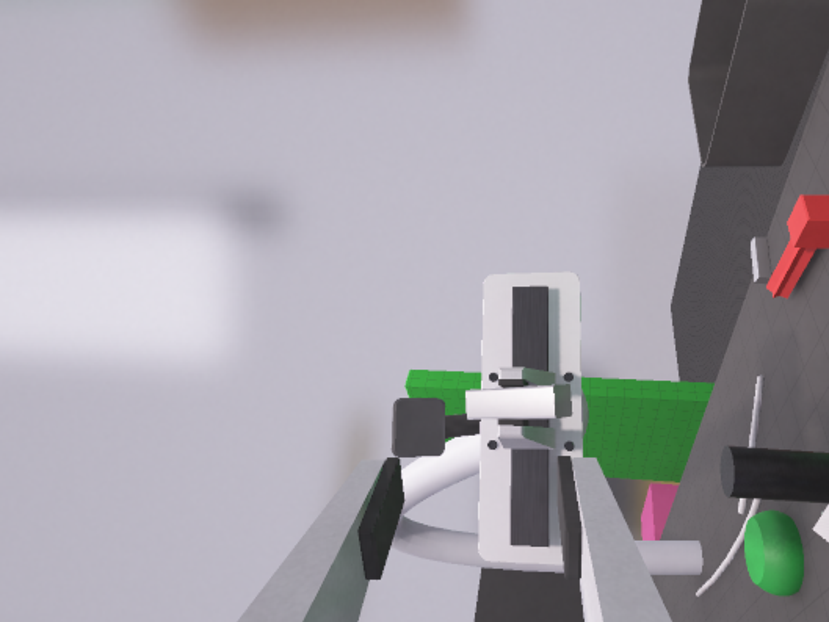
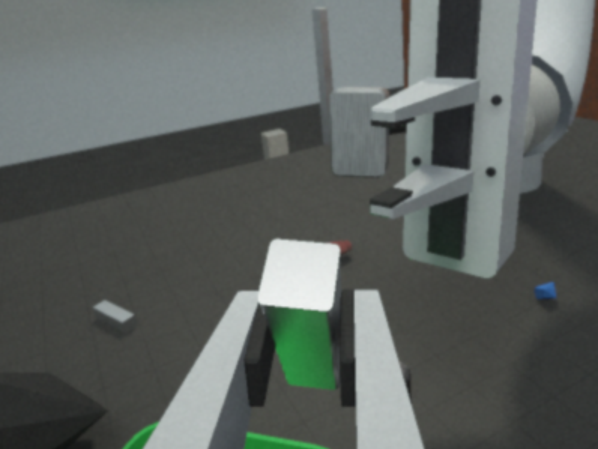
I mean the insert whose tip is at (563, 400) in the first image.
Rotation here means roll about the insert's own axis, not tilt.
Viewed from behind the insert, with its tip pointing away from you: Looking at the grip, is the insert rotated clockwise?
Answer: yes
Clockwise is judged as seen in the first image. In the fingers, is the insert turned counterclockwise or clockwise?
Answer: counterclockwise
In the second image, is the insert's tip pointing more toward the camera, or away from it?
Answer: away
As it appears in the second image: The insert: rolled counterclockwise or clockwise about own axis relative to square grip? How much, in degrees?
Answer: clockwise, 7°
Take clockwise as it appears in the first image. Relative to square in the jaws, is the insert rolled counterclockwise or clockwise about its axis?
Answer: counterclockwise
